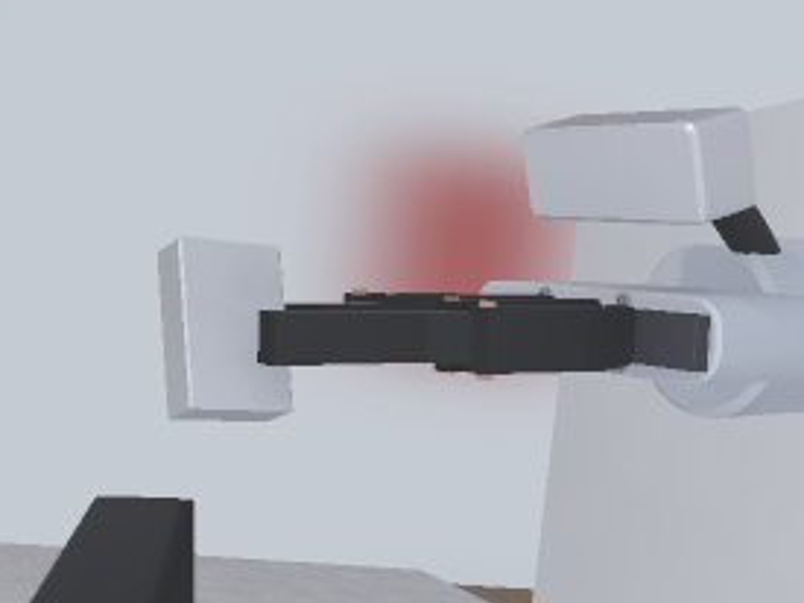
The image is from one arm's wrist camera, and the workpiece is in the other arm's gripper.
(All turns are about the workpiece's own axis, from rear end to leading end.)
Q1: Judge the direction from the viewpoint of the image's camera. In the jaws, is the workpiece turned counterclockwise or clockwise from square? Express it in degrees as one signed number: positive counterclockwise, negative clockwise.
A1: 19
